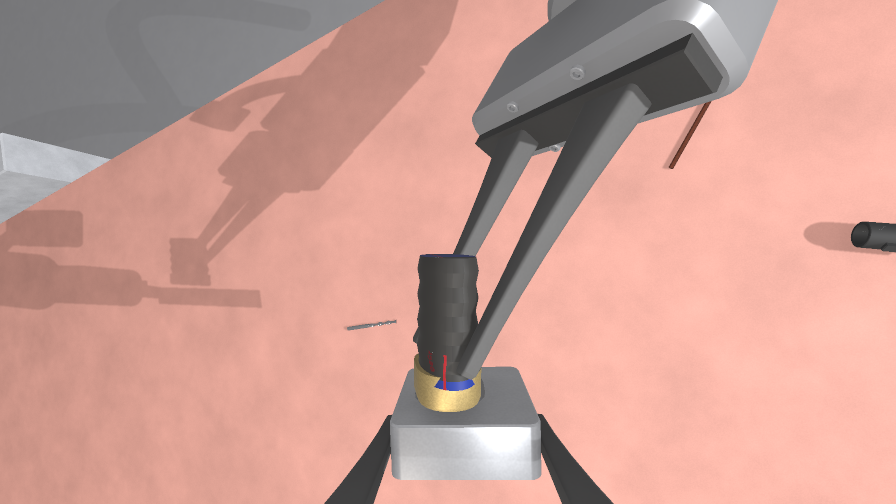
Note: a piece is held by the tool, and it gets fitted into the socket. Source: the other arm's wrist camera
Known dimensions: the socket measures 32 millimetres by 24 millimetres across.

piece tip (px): (446, 392)
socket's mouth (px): (450, 387)
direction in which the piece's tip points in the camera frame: [-0.01, 1.00, 0.04]
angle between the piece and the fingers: 31.3°
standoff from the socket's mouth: 2.8 mm
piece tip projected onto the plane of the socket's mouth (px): (446, 401)
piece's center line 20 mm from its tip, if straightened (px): (444, 332)
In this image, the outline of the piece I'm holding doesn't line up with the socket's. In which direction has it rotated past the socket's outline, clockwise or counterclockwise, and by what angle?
Counterclockwise, 13.7°.
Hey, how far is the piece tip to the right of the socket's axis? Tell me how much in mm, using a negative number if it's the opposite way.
-1.5
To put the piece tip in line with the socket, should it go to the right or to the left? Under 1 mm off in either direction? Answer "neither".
right
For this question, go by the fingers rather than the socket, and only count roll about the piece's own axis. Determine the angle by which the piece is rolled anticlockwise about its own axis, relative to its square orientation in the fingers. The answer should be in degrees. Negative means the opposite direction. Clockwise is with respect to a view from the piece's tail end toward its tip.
-14.6
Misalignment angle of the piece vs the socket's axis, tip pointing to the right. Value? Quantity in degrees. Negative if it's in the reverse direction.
-2.3
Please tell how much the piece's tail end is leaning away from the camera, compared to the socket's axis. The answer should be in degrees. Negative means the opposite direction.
0.8
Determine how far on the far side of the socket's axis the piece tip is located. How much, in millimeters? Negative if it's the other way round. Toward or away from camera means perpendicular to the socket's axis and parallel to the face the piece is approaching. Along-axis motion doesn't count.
-10.6
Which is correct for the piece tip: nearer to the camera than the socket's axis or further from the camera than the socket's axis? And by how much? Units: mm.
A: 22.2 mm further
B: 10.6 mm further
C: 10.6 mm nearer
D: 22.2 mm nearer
C
